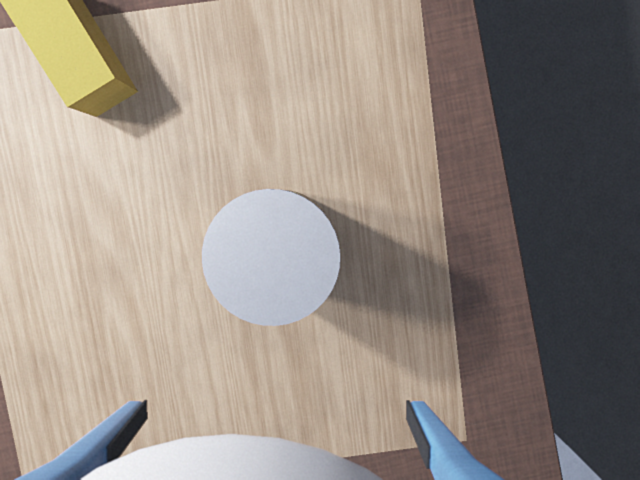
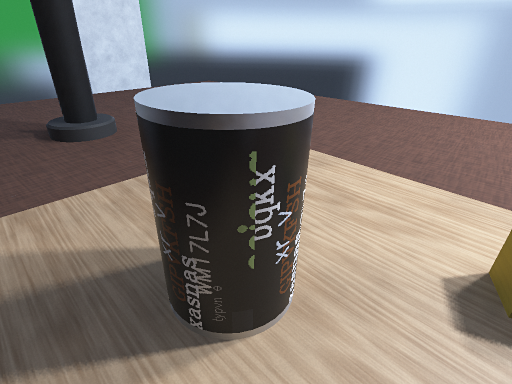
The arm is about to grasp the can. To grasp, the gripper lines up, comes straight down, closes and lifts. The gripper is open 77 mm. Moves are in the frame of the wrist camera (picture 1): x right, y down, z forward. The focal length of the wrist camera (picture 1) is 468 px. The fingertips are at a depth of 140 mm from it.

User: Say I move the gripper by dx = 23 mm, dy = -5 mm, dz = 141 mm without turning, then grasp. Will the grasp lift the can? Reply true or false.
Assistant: false

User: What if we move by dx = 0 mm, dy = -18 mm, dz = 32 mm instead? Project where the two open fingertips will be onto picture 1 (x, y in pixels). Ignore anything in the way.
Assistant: (179, 329) and (390, 330)

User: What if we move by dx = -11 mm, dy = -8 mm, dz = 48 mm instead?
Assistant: (163, 345) and (356, 345)
